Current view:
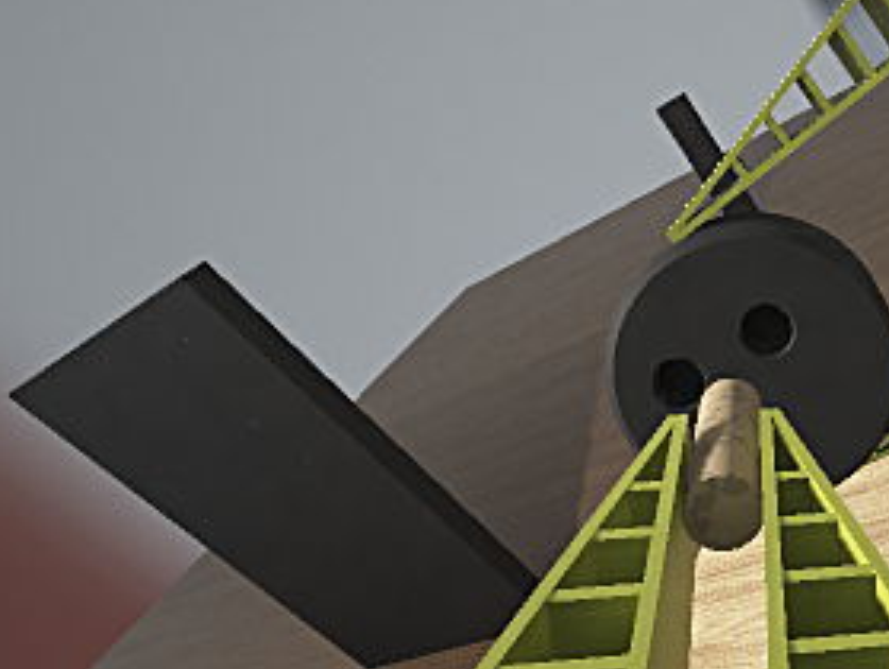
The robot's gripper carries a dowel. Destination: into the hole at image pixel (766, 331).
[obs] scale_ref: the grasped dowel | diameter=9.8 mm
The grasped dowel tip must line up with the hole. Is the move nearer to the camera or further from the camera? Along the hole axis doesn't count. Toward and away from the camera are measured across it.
nearer
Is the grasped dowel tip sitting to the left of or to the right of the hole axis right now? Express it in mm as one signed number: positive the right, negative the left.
-4.7
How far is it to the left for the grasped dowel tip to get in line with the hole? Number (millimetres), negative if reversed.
-4.7
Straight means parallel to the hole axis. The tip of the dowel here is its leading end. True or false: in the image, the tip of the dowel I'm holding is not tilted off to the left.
False
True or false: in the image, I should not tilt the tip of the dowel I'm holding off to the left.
True
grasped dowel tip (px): (731, 407)
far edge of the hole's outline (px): (764, 356)
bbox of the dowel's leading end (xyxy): [700, 378, 761, 435]
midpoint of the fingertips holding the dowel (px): (728, 461)
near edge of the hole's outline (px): (770, 305)
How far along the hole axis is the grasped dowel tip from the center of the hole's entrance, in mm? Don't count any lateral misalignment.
Can't tell exactly when looking along the axis: probably 25 to 42 mm. A side view would help.
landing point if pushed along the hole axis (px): (739, 355)
